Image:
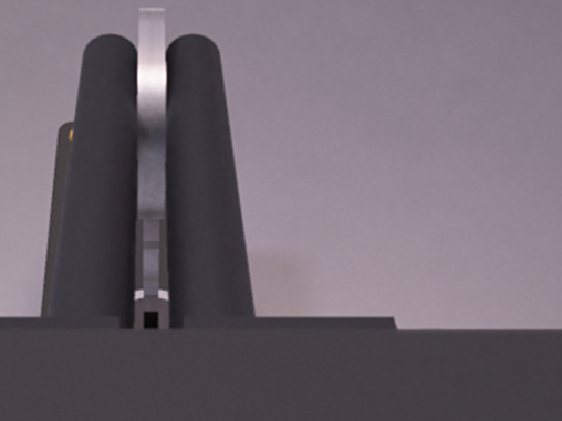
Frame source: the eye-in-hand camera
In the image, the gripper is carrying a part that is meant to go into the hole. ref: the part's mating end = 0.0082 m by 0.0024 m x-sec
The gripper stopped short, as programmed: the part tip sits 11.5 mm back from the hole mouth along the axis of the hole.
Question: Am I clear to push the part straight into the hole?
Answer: Yes. It's lined up and straight, so push it straight in.
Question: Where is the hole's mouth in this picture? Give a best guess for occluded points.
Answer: (150, 333)
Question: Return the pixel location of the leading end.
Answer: (151, 291)
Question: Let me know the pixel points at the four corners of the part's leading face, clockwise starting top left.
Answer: (143, 284), (158, 285), (158, 297), (143, 297)
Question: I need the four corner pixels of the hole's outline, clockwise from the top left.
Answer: (143, 311), (158, 311), (158, 355), (142, 355)
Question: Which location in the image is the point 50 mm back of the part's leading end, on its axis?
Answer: (151, 59)
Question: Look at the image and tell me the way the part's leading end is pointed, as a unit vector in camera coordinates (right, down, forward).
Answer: [0.00, 0.78, 0.63]
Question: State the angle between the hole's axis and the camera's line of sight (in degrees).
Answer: 33°
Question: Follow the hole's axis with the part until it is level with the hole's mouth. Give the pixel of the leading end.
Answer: (150, 332)
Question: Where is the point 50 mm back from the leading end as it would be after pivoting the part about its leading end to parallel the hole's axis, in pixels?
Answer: (151, 59)
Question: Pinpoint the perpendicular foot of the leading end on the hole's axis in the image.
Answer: (151, 291)
